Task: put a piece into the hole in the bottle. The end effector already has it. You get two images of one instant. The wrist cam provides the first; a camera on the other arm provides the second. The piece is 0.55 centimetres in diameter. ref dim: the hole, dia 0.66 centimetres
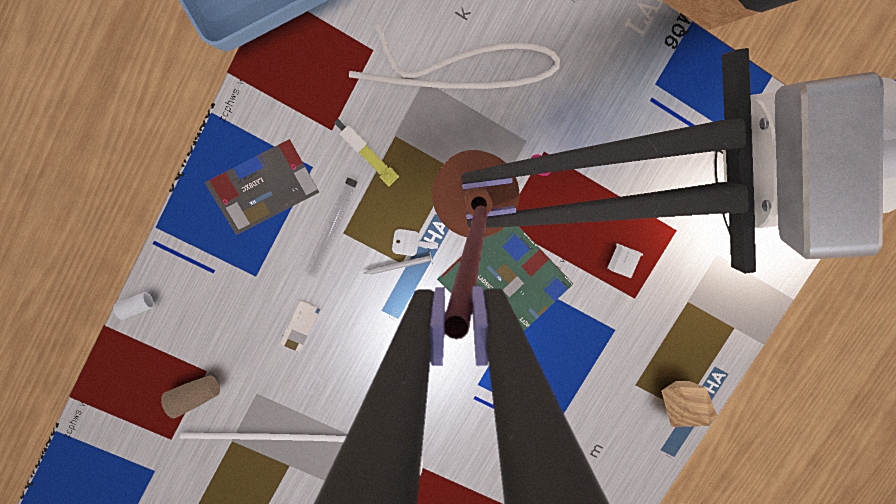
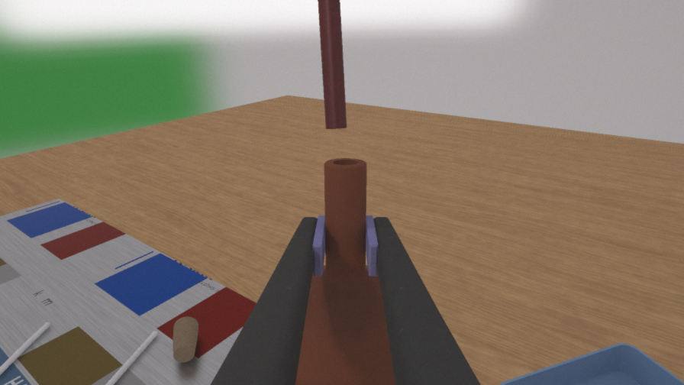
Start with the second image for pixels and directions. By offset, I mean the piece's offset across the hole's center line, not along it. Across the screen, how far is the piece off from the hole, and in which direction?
2 mm to the left
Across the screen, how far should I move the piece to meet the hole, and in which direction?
2 mm to the right
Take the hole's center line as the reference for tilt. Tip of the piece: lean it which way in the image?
Left
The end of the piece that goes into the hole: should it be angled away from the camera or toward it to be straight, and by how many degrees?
Away from the camera, 5°
